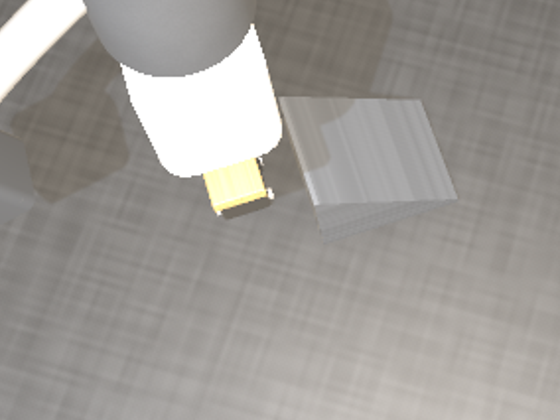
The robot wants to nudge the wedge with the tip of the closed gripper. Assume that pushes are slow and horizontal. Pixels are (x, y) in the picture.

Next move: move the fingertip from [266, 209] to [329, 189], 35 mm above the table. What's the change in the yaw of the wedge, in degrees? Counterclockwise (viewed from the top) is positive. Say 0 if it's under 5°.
13
